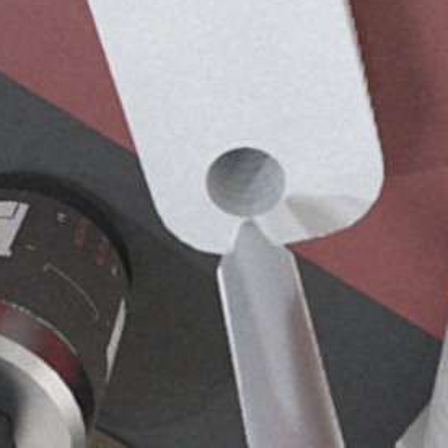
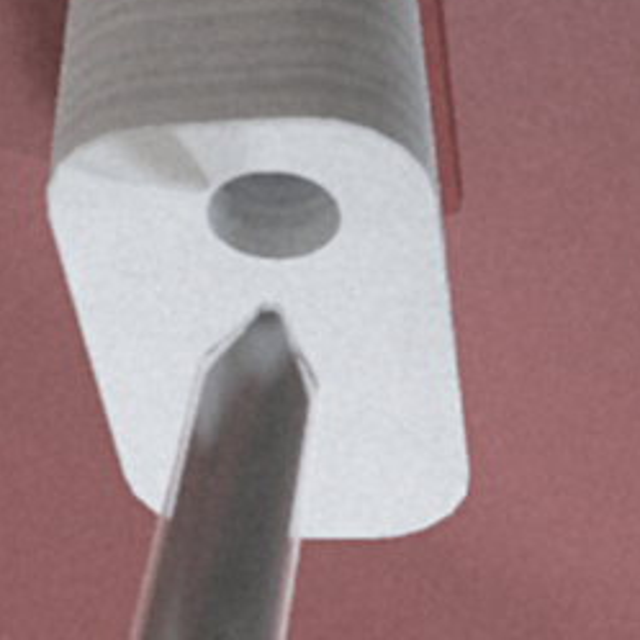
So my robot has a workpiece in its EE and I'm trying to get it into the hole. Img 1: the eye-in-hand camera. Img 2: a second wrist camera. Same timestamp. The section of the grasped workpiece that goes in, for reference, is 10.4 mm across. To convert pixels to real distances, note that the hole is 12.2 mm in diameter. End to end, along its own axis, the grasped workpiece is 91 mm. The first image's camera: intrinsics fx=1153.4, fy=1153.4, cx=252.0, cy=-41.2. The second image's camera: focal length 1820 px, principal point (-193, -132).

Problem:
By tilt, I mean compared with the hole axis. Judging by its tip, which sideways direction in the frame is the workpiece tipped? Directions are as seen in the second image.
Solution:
Right

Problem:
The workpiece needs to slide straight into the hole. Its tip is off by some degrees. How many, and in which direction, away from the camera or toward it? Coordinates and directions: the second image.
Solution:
9.6 degrees, away from the camera.

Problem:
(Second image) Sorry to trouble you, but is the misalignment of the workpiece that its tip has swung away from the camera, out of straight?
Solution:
Yes

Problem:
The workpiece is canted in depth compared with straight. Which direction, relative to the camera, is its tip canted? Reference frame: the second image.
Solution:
Away from the camera
